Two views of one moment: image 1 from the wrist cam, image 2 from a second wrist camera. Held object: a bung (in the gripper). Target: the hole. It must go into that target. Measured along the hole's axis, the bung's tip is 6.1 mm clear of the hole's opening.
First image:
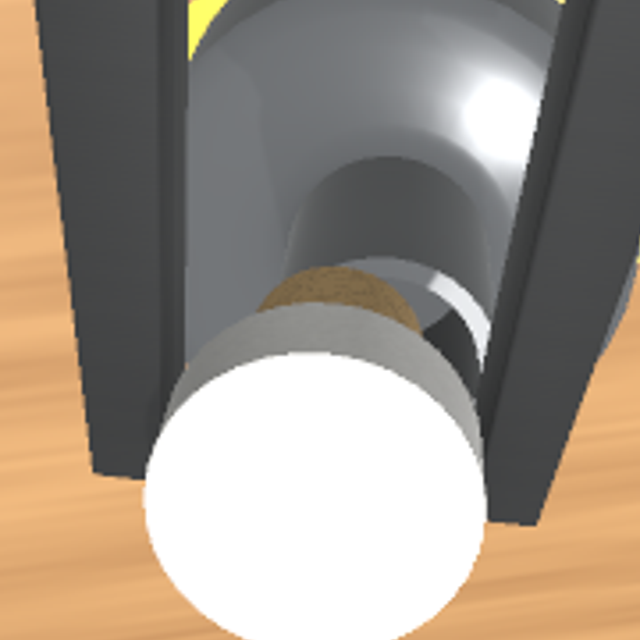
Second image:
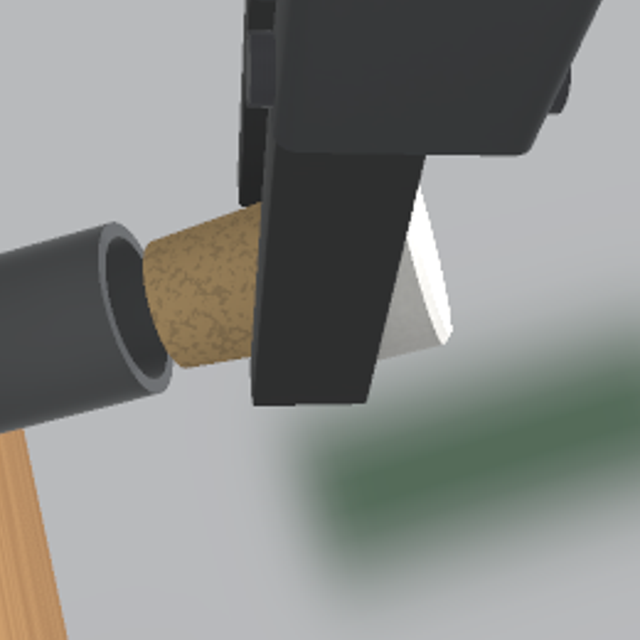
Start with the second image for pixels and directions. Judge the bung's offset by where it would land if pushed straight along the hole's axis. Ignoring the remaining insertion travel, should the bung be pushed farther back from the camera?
Yes.
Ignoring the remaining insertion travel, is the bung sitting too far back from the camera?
No.
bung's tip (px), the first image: (336,350)
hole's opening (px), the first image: (382,370)
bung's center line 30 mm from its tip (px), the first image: (315,507)
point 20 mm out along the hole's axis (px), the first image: (376,466)
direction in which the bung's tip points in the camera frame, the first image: [0.00, -0.51, 0.86]
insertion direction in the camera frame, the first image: [0.00, -0.51, 0.86]
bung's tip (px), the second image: (170,304)
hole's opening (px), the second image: (138,308)
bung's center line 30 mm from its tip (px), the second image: (411,240)
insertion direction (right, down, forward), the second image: [-0.96, 0.24, 0.15]
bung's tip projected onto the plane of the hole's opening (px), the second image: (123,317)
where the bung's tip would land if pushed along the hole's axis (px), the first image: (339,324)
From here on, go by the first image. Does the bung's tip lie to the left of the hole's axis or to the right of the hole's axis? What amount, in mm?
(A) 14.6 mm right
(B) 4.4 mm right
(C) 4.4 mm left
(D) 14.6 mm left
C
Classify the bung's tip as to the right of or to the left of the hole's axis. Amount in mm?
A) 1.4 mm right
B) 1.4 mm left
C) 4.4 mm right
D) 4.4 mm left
D
